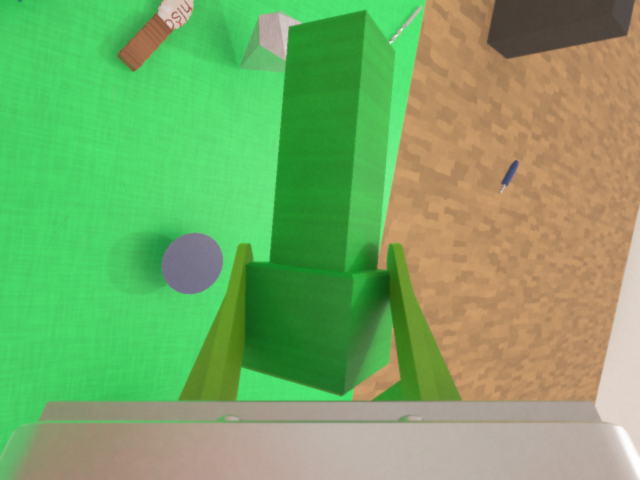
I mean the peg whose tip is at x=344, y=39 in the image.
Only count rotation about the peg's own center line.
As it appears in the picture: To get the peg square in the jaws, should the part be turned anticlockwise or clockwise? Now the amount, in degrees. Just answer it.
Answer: Clockwise, 29°
